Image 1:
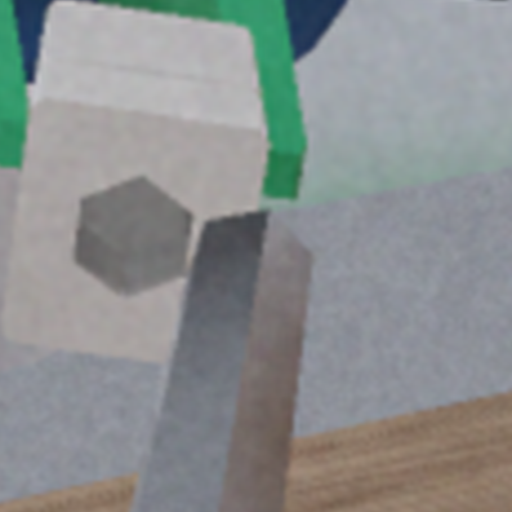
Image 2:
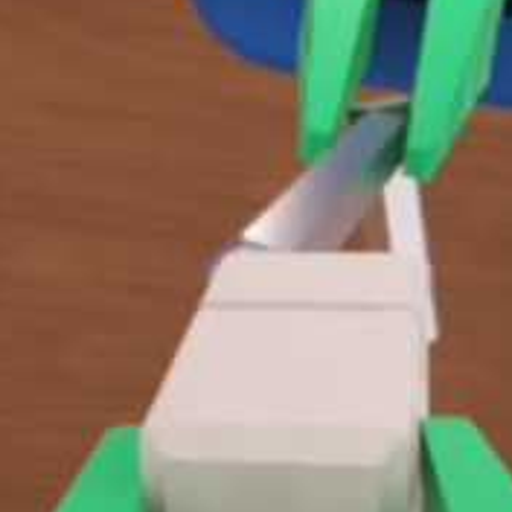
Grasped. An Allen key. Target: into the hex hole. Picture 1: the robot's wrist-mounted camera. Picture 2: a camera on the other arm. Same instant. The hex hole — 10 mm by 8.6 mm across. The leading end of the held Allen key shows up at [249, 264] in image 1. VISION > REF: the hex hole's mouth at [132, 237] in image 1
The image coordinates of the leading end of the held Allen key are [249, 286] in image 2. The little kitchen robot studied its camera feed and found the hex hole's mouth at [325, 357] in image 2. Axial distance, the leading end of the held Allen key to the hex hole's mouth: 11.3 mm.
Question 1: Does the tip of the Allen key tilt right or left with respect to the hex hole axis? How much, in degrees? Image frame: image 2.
Left, 6°
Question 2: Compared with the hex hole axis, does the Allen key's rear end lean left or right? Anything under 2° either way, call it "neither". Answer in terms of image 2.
Right
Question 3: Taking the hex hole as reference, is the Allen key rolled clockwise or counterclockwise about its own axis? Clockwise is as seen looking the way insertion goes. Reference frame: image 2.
Clockwise
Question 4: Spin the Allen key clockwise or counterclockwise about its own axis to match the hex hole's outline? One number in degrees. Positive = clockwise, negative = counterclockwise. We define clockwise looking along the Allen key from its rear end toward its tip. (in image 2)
-8
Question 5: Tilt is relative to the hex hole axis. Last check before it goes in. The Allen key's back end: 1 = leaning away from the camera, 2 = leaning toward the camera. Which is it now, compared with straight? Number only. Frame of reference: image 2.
1
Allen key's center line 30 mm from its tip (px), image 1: [217, 440]
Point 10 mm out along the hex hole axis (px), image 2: [335, 318]
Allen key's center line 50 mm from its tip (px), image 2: [340, 184]
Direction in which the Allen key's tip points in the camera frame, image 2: [-0.21, 0.35, -0.91]
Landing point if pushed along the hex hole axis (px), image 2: [232, 328]
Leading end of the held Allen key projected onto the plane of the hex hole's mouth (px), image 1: [244, 220]
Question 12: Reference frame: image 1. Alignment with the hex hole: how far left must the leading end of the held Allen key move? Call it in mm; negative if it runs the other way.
8.5
